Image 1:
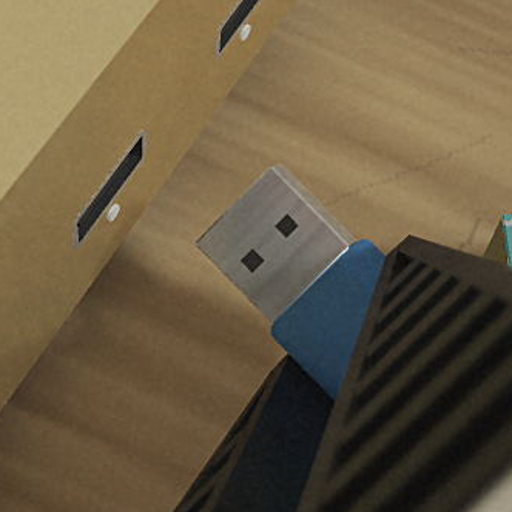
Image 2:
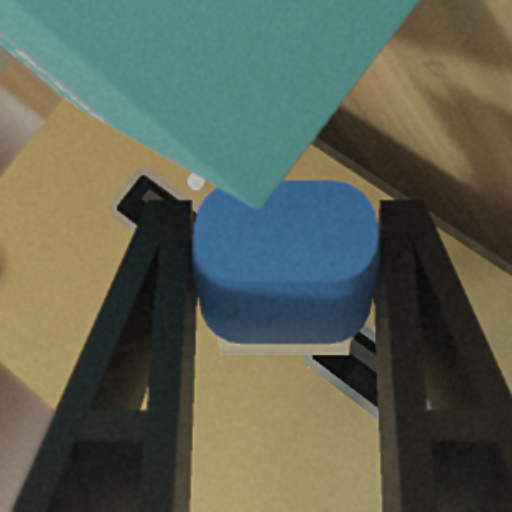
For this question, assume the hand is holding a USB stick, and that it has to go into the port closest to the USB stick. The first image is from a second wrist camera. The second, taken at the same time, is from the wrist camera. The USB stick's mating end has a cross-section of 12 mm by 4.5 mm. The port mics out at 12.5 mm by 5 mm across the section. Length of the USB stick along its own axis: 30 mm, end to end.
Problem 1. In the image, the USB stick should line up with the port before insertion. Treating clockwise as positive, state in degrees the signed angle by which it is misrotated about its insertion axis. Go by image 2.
-39°
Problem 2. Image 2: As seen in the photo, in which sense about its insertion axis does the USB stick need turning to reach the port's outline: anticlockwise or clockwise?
clockwise
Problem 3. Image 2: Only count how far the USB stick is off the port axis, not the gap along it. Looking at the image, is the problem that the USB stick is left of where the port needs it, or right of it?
It's left of it.
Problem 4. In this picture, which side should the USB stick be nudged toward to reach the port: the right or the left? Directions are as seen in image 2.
It should be nudged toward the right.
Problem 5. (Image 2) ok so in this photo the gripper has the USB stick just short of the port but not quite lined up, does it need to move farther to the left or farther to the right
farther to the right
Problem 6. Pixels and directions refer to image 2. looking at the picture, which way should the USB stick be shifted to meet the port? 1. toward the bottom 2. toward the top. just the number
1
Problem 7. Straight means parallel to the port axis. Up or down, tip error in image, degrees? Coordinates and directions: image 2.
Up 2°
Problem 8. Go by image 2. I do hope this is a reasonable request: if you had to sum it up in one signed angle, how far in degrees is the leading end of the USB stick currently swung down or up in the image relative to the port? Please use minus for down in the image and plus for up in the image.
+2°
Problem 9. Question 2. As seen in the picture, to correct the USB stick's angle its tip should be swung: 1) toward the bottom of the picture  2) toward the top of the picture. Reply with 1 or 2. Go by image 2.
1
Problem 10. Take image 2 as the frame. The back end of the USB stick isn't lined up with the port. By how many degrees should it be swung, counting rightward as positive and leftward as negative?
-18°
